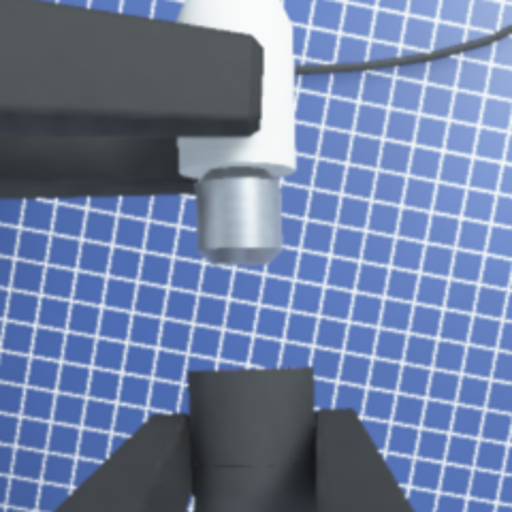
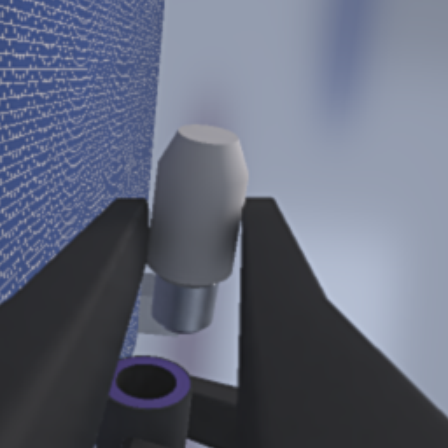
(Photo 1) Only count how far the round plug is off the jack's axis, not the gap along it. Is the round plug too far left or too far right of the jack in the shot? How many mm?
Left, 1.0 mm
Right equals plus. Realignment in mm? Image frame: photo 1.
1.0 mm
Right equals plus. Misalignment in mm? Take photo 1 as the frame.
-1.0 mm
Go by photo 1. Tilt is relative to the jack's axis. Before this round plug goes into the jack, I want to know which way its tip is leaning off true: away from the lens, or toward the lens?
Away from the lens
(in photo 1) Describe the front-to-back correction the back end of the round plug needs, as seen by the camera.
Leaning away from the camera
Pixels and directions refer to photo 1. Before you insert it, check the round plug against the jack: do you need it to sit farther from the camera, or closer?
Farther
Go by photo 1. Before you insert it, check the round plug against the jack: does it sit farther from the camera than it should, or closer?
Closer
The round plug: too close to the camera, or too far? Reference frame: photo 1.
Too close
